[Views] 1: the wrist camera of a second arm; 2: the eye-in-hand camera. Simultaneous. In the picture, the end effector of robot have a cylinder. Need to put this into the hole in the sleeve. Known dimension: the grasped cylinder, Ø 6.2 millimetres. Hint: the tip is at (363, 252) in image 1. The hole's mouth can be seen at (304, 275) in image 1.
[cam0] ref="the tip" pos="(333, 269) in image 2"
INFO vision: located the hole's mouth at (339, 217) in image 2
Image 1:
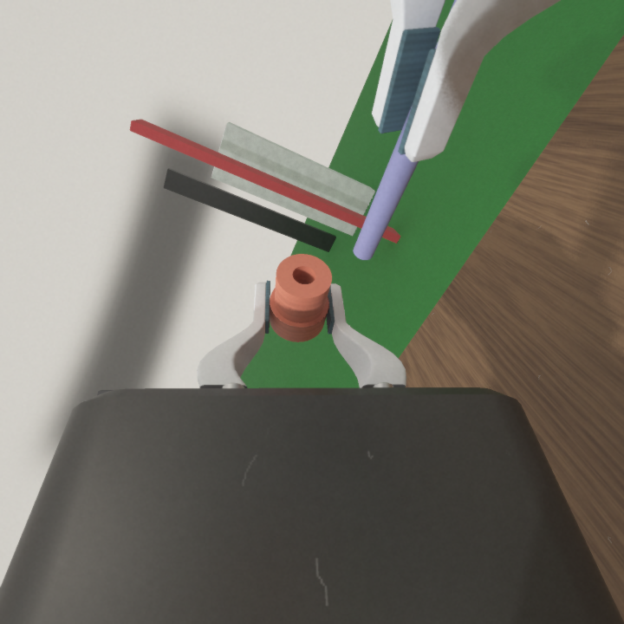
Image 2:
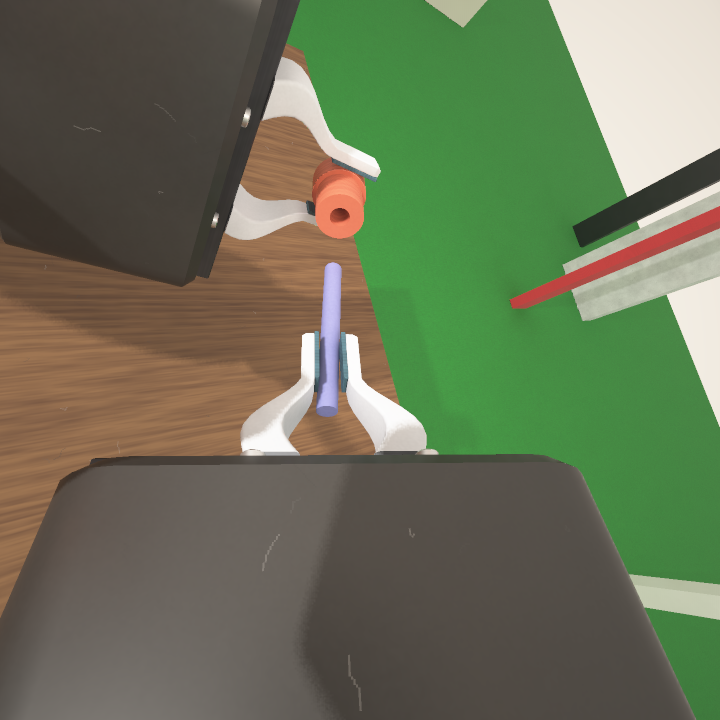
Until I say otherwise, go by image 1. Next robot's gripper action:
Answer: Swing the cylinder's tail end 3 deg to the left, pivoting on its tip. Shift the cylinder 15.2 mm to the left and 10.6 mm toward the viewer. Then slide it straight in.
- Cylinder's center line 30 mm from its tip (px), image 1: (402, 164)
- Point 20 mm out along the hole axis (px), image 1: (312, 224)
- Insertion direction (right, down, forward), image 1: [-0.11, 0.54, 0.83]
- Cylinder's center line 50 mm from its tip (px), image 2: (328, 381)
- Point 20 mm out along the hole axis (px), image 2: (340, 252)
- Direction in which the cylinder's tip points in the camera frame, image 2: [0.00, -0.80, 0.60]
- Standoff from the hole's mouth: 4.7 mm
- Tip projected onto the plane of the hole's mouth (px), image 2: (333, 261)
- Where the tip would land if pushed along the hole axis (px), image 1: (359, 262)

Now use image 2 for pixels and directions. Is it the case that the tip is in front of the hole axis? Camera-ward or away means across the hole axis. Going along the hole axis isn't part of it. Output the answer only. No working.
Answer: No

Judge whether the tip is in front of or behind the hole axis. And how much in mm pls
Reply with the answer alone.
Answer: Behind, 18.4 mm
